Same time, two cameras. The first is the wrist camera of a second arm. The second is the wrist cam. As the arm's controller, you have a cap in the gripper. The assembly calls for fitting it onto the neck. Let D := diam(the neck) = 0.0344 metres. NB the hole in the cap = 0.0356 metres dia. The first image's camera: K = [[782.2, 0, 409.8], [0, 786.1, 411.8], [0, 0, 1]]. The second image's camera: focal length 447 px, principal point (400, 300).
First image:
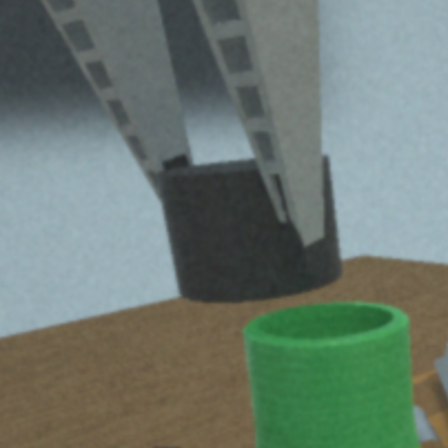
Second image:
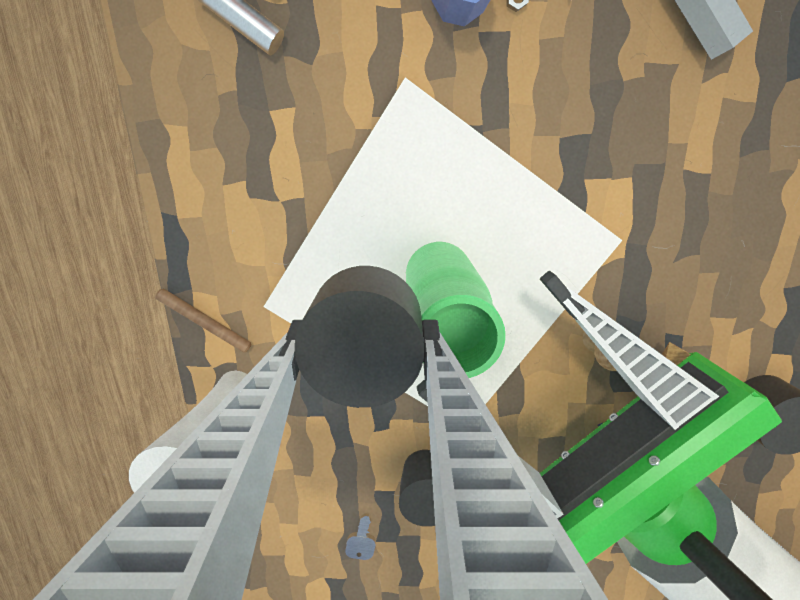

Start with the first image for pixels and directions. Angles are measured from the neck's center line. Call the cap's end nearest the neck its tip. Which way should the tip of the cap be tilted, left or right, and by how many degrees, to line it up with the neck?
Left, 2 degrees

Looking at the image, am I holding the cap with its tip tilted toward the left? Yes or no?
No

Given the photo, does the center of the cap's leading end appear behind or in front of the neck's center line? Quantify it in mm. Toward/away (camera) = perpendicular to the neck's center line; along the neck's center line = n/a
behind, 33.3 mm

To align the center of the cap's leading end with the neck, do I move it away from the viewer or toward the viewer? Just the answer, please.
toward

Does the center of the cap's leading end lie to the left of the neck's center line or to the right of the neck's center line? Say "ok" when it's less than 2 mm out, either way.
left

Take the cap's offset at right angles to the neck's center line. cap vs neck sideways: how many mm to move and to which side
13.4 mm, right
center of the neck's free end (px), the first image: (326, 320)
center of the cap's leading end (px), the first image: (262, 282)
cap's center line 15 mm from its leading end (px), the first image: (252, 219)
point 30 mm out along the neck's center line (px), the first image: (313, 169)
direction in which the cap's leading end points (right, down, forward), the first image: [0.08, 0.92, 0.37]
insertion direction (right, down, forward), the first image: [0.05, 0.93, 0.36]
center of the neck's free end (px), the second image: (460, 339)
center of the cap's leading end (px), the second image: (366, 317)
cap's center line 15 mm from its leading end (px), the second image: (362, 335)
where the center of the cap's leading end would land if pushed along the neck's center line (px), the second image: (367, 315)
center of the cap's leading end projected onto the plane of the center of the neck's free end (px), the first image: (263, 292)
